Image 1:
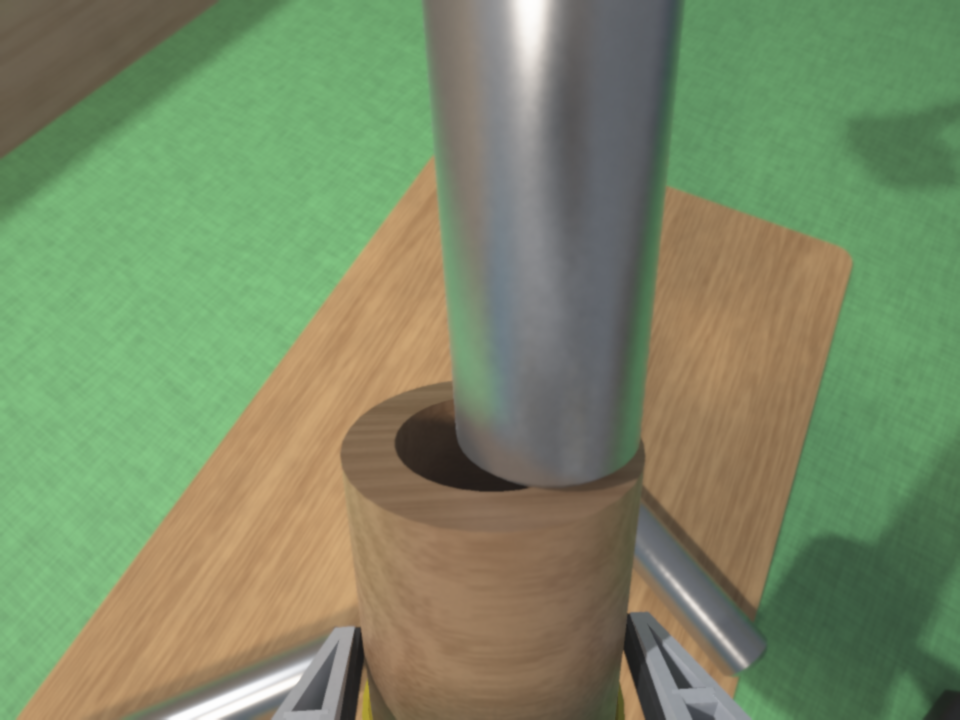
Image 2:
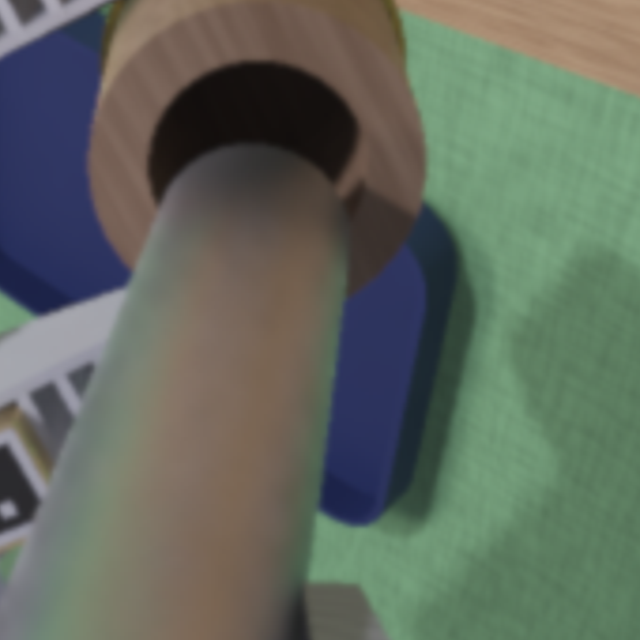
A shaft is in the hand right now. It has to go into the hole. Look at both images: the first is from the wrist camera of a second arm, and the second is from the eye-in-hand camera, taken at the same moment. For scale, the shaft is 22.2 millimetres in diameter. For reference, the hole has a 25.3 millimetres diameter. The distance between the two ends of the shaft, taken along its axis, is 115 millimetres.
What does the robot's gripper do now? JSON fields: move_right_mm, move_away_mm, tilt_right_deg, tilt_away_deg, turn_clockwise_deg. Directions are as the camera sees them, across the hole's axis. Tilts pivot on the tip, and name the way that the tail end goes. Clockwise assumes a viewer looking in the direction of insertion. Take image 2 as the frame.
{"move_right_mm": 0.6, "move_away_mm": -7.5, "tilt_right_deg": 5, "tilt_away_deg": 0, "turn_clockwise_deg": 0}
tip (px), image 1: x=546, y=440
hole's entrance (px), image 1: x=491, y=435
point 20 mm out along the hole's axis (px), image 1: x=491, y=285
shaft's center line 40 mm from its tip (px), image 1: x=549, y=78
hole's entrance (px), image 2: x=257, y=166
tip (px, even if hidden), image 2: x=254, y=231
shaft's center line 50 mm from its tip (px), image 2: x=208, y=408
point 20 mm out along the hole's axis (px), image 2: x=259, y=223
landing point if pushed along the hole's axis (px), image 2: x=254, y=228
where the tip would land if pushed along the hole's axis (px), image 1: x=546, y=447
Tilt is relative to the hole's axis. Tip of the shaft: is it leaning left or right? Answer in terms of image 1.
Right.
